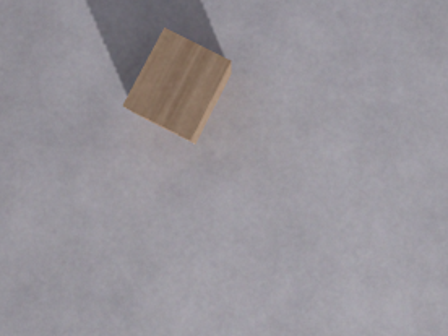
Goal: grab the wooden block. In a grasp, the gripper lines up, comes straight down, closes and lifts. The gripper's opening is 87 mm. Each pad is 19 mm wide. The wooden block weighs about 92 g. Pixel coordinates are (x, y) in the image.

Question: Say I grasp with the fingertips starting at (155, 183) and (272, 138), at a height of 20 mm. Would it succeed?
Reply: No
